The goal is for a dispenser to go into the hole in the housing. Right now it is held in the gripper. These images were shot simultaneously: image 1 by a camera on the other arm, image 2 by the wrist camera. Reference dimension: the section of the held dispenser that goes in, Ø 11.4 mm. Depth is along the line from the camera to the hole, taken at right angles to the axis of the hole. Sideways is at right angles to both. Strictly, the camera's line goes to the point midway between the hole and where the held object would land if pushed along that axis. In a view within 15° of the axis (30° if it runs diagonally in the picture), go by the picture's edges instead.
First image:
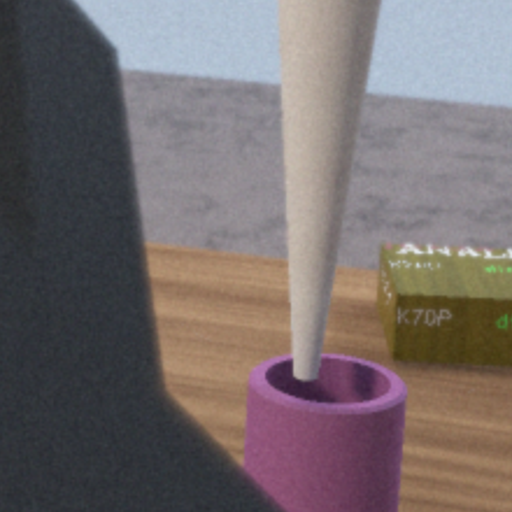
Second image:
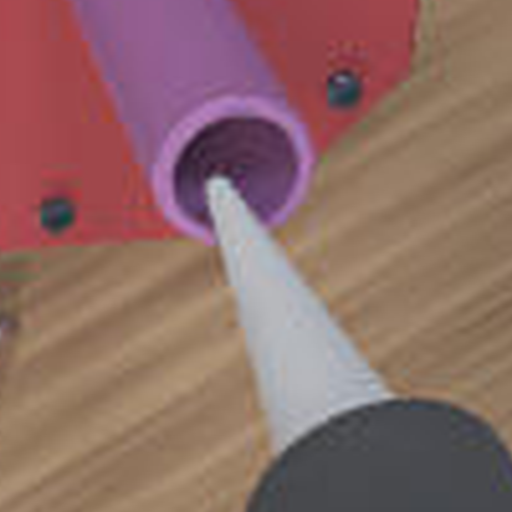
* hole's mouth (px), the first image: (327, 379)
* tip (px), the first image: (305, 376)
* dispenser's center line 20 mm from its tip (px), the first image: (318, 172)
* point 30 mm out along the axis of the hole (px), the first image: (348, 70)
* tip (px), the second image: (217, 188)
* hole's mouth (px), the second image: (236, 173)
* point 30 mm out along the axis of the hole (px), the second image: (331, 357)
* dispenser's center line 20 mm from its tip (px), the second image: (275, 305)
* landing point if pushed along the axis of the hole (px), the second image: (217, 187)
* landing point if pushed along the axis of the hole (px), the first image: (305, 377)
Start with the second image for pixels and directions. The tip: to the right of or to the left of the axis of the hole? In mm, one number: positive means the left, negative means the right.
+2.1
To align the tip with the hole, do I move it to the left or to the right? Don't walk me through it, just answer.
right
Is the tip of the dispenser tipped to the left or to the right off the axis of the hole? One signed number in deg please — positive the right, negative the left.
0
